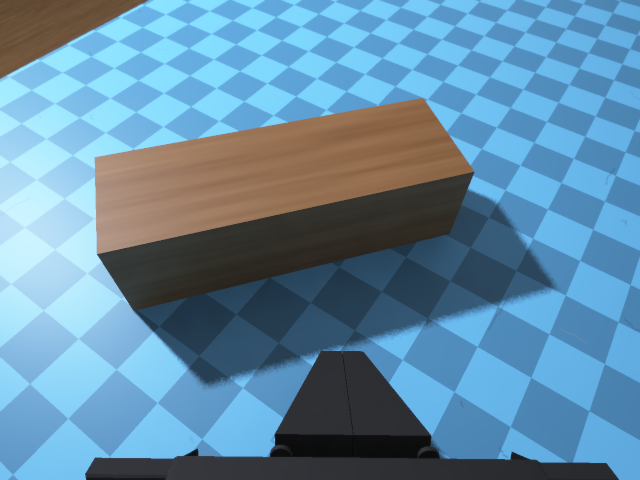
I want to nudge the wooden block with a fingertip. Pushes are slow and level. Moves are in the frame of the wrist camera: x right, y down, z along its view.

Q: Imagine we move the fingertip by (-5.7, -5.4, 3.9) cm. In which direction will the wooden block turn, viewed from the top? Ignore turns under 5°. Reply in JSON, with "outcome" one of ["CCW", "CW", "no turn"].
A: {"outcome": "CW"}

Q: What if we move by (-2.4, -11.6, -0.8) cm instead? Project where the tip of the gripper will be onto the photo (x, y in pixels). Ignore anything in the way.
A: (268, 27)

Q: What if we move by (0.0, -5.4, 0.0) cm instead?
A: (341, 214)

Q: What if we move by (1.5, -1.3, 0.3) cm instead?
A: (384, 328)

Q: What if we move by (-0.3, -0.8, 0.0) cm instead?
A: (331, 344)
